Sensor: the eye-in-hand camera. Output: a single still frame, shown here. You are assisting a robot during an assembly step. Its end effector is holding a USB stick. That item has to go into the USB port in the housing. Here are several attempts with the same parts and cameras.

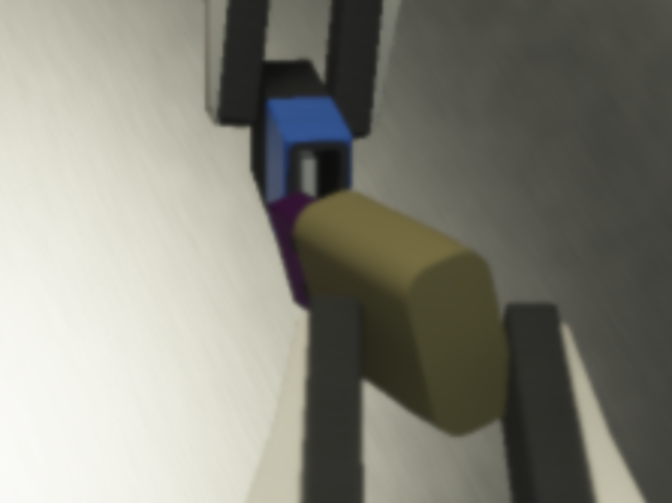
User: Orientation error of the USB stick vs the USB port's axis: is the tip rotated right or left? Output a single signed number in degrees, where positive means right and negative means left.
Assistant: -17.2

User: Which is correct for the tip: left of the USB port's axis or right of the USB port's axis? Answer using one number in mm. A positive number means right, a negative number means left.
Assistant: -4.0

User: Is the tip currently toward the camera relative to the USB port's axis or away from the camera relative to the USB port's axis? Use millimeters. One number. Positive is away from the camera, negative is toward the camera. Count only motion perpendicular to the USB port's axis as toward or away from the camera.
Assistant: 0.1

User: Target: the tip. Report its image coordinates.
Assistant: (297, 247)

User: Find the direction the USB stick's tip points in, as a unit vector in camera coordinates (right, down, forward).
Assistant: [-0.46, -0.29, 0.84]

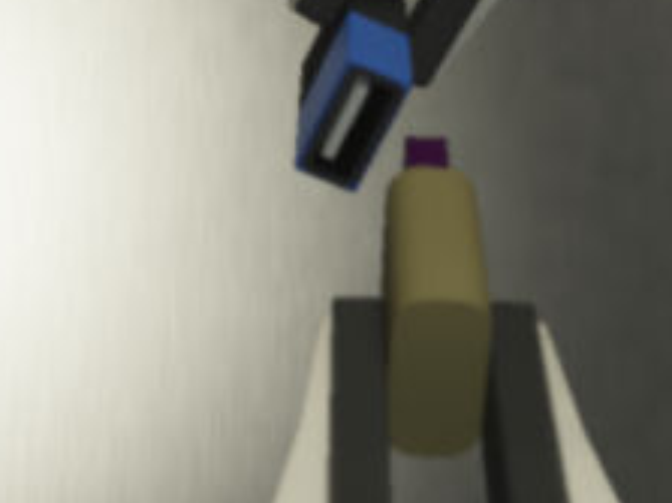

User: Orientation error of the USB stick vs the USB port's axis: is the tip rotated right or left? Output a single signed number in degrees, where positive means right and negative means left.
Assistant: 0.0

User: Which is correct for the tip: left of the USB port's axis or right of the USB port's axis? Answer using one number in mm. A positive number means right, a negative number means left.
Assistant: 7.4

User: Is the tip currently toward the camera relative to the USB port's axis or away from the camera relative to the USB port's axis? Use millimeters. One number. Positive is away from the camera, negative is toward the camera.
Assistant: 2.3

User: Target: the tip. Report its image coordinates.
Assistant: (422, 186)

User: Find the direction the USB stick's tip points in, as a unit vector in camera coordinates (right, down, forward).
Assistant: [-0.02, -0.56, 0.83]

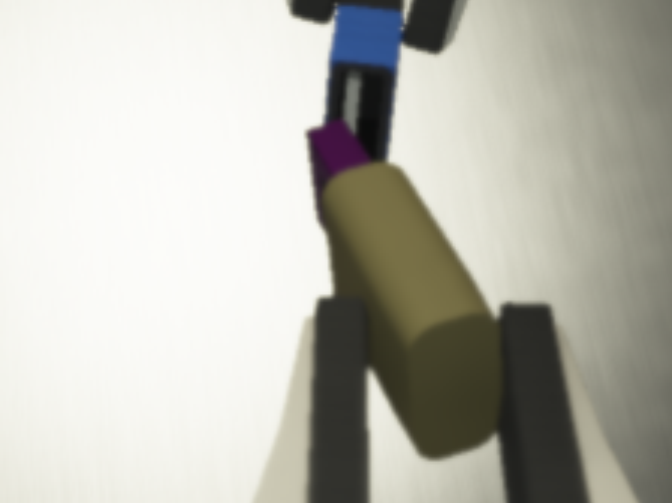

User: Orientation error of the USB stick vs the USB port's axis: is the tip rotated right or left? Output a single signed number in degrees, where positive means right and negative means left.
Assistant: -23.0

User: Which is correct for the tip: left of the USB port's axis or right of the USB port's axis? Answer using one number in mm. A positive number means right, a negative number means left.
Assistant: -2.4

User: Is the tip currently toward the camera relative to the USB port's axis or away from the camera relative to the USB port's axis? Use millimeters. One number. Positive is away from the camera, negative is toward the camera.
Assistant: -0.9

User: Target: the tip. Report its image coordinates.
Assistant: (329, 169)

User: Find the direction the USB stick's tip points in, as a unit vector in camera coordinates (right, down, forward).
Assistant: [-0.34, -0.62, 0.71]

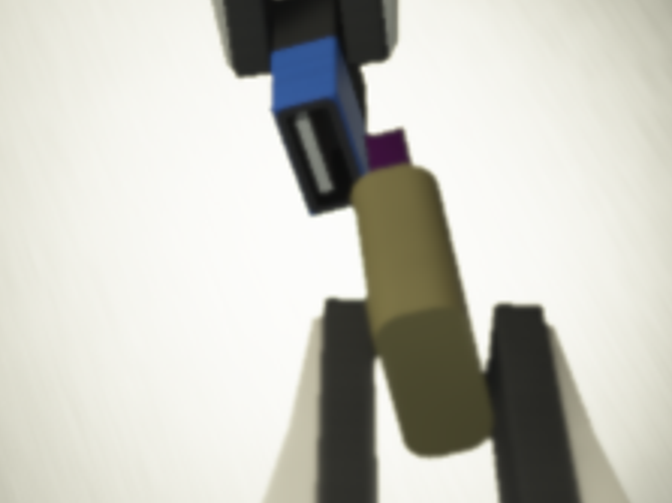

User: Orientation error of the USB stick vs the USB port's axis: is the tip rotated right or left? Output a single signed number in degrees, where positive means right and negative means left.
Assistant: -3.4

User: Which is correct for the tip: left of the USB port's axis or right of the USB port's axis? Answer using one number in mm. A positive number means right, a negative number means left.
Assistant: 7.9

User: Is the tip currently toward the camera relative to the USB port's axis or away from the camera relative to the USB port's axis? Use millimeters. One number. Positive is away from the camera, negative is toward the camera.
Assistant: -2.3

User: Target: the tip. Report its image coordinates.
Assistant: (395, 176)

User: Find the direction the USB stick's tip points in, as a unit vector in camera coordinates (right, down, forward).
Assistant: [-0.09, -0.60, 0.80]

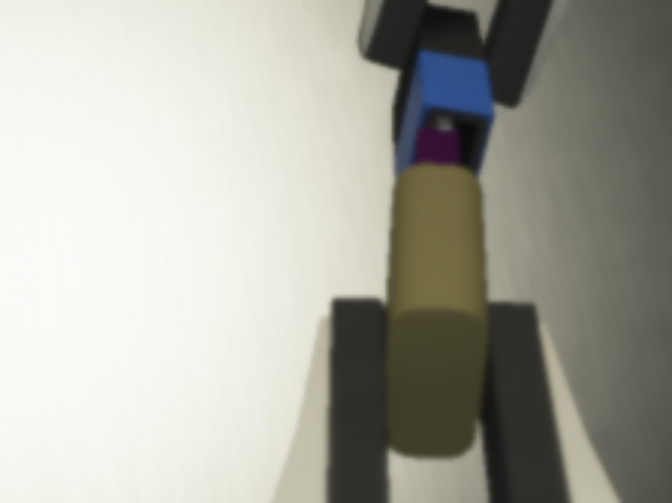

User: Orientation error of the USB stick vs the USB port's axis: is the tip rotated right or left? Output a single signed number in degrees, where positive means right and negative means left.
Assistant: 2.7

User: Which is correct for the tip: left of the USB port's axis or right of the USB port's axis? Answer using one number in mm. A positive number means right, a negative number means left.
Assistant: -1.3

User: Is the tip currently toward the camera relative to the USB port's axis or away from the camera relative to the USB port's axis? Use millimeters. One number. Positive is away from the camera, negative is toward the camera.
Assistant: -0.7

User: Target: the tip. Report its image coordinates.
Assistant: (433, 176)

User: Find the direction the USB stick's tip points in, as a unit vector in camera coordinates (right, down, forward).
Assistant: [0.03, -0.60, 0.80]

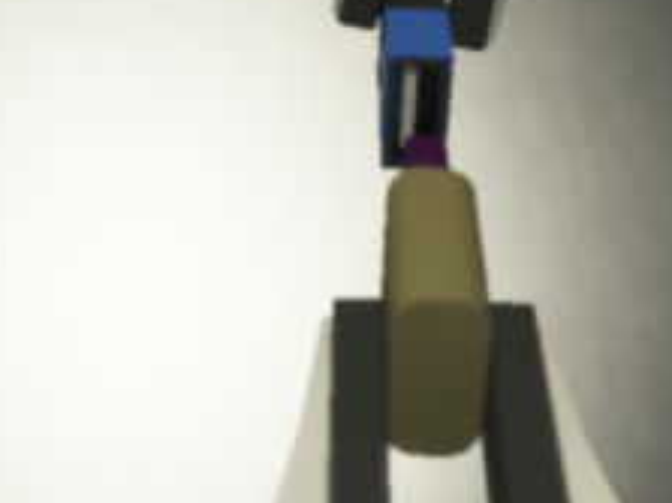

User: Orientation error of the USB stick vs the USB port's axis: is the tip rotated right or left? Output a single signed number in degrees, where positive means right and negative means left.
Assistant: 0.0

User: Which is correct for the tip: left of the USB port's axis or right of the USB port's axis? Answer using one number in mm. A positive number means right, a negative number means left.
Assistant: 0.0

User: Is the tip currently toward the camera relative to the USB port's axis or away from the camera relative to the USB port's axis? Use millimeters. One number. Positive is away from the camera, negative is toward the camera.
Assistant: 0.0

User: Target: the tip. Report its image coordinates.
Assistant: (422, 186)

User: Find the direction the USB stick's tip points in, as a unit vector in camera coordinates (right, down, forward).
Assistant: [-0.02, -0.56, 0.83]
